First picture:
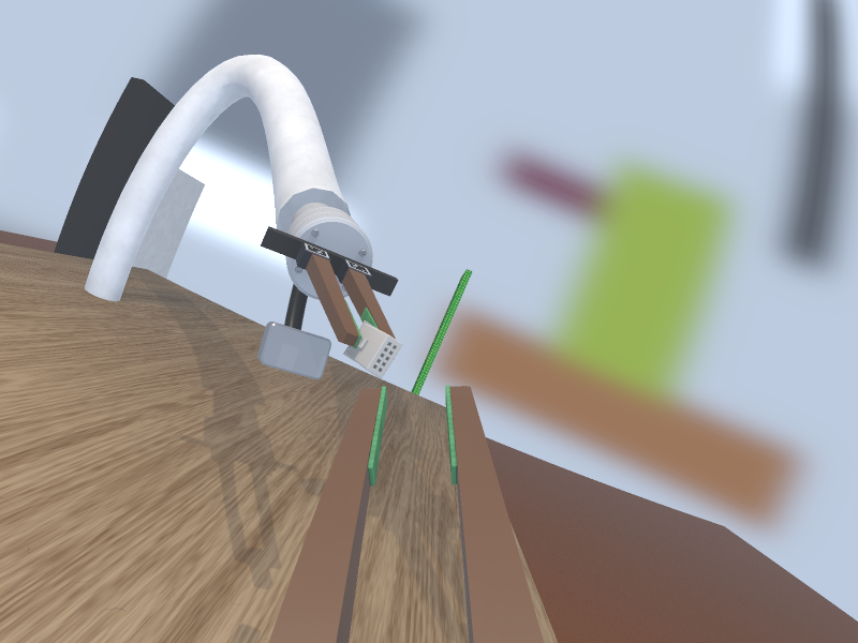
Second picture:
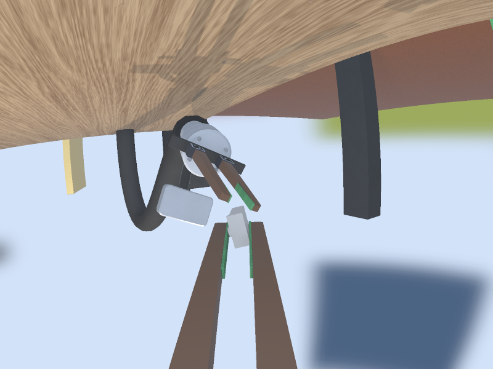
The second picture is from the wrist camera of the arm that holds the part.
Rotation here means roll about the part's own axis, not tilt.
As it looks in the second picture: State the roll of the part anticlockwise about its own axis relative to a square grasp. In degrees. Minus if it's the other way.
13
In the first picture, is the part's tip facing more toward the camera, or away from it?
Toward
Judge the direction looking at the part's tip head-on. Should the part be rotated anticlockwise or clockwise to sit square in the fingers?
Anticlockwise
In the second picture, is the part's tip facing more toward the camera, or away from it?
Away
